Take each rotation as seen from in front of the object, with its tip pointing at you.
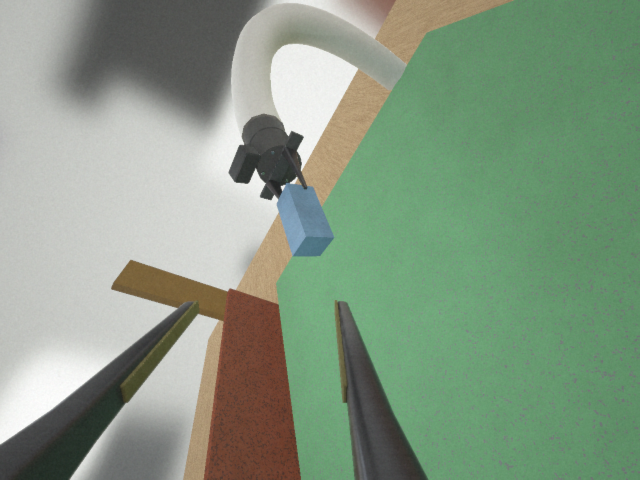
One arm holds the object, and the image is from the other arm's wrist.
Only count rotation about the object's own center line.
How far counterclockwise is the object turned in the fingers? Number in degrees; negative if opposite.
8
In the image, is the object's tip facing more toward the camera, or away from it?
Toward
